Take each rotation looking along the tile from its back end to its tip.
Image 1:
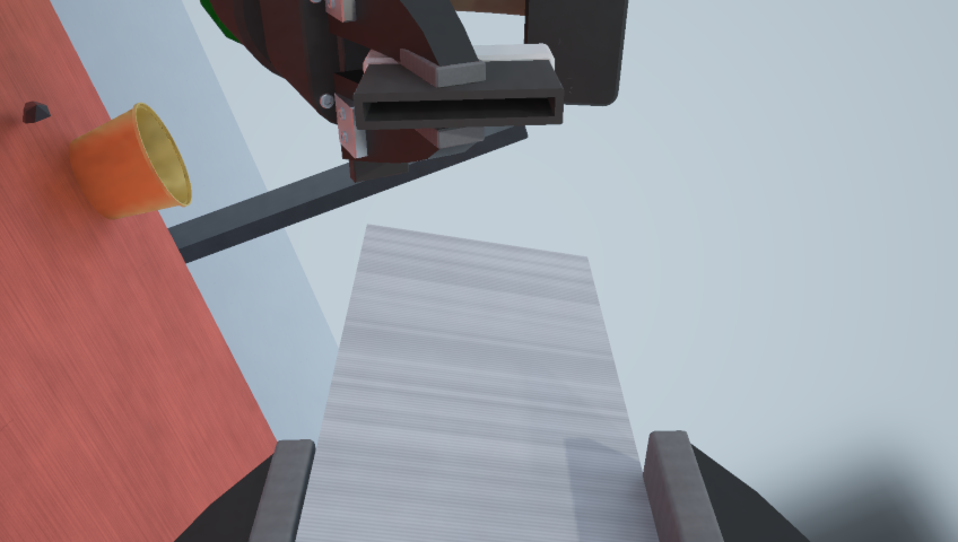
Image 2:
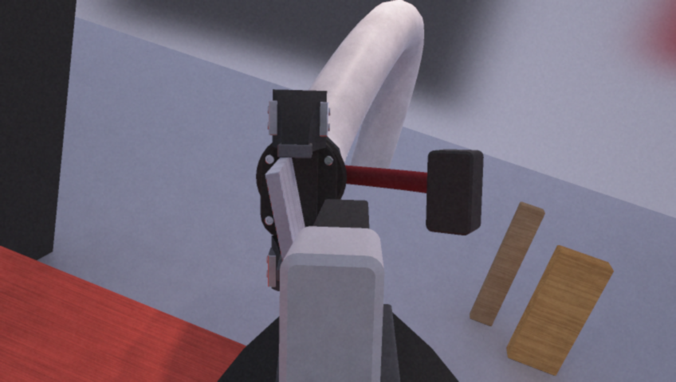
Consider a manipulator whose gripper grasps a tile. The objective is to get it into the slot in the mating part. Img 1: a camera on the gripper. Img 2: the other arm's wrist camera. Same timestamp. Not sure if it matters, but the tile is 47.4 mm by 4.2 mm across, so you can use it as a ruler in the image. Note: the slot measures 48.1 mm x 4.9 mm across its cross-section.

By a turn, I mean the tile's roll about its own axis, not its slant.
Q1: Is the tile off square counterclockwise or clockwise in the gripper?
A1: clockwise

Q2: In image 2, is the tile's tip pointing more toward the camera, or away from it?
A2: toward

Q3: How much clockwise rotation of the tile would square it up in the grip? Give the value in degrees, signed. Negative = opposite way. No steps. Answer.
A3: -12
